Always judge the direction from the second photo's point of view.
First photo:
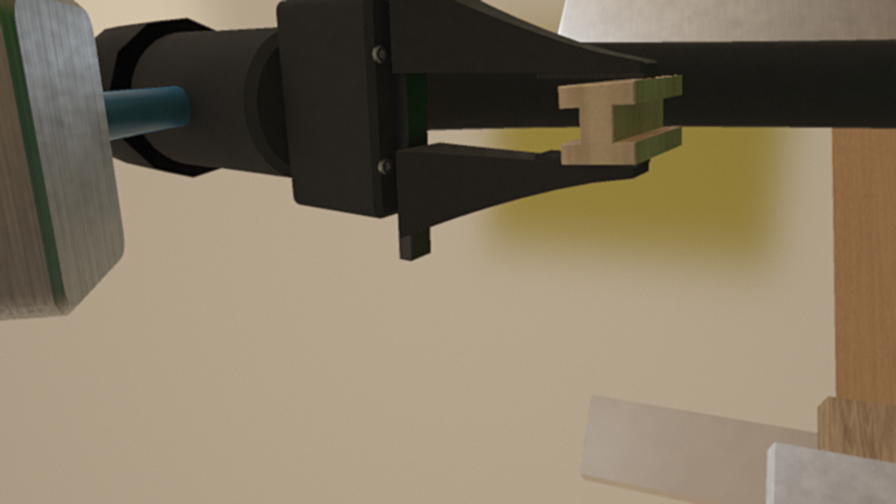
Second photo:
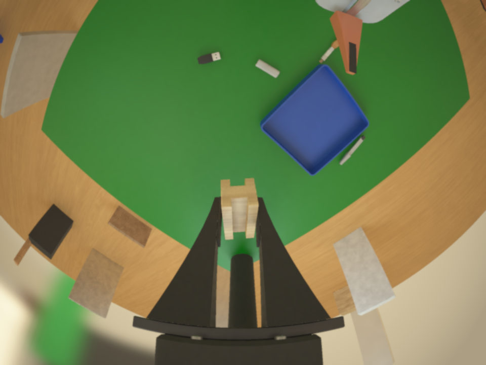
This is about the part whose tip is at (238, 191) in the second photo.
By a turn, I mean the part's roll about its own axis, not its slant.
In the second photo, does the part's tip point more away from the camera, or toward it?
Toward

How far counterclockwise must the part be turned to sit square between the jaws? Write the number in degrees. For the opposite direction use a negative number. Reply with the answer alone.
-5

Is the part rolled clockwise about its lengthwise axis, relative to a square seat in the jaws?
No
